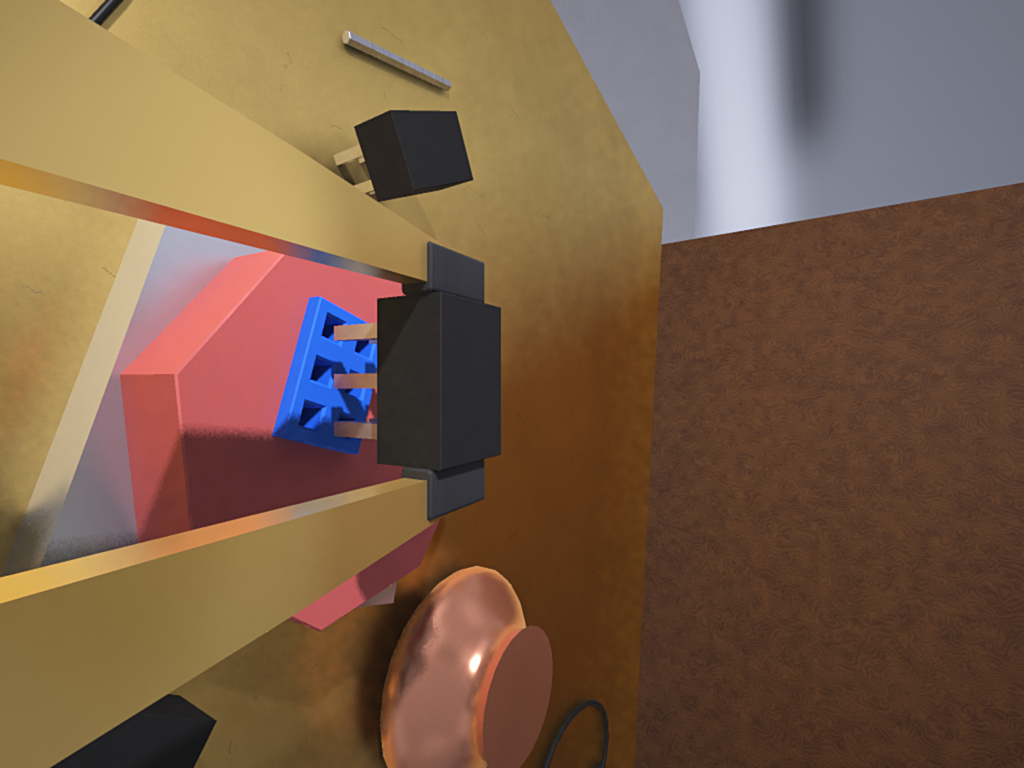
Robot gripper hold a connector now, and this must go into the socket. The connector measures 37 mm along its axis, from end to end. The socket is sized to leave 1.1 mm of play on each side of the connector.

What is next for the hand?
Turn the connector 17.1° clockwise, as seen from its rear end. Then push it straight in.

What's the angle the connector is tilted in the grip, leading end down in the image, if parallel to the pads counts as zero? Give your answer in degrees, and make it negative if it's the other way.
0.0

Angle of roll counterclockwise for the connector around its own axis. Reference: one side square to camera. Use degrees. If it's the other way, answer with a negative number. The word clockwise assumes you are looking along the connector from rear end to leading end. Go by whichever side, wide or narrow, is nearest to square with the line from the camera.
0.0

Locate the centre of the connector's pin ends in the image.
(357, 381)

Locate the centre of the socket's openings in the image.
(340, 378)

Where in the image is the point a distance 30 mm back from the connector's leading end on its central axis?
(449, 381)

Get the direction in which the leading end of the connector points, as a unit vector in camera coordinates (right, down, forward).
[-0.87, 0.00, 0.49]

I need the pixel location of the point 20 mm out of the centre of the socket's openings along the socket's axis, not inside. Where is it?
(396, 378)

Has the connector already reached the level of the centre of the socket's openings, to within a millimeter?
no

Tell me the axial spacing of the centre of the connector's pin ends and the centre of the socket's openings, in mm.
7 mm

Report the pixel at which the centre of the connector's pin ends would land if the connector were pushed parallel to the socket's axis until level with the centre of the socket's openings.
(338, 381)
